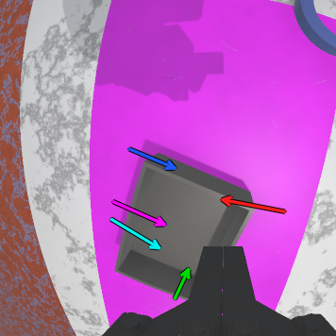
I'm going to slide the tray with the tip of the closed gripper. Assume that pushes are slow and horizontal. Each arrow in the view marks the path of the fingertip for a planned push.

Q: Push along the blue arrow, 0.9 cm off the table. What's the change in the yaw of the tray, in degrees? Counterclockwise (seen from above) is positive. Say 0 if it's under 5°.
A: -24
